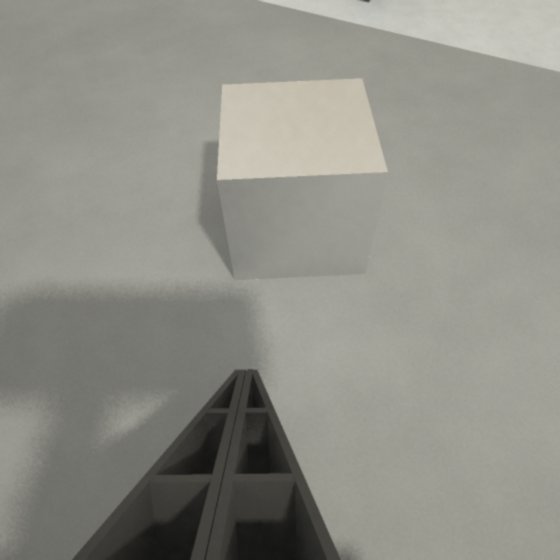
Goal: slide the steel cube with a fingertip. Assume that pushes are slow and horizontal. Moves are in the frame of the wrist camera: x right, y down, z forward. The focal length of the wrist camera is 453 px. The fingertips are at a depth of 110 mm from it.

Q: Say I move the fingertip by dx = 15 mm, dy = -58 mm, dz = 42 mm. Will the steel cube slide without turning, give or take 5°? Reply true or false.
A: true
